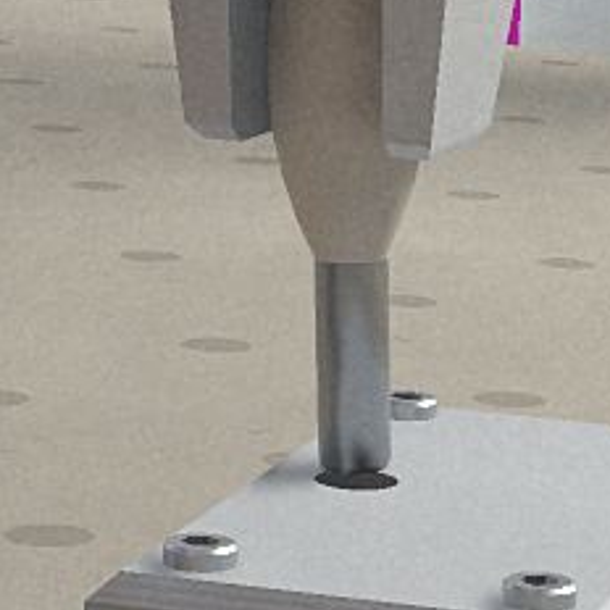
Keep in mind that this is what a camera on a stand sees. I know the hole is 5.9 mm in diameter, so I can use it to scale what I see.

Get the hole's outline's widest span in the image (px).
84 px
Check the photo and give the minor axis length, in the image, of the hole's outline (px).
20 px
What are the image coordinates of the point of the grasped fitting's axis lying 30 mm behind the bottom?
[346, 44]
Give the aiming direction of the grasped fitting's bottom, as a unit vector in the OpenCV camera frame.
[-0.02, 0.96, 0.27]
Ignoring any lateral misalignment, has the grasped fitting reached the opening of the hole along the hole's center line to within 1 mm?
Yes
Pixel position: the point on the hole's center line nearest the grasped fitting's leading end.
[356, 476]
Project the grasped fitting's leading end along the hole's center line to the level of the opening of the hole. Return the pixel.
[355, 469]
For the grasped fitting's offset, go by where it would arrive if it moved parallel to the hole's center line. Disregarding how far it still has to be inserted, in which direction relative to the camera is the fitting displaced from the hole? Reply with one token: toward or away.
away
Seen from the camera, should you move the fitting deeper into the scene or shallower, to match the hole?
Shallower
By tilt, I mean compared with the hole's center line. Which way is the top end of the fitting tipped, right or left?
It's tipped left.
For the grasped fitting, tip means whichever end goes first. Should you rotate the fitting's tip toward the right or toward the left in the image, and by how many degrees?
Toward the left, 3°
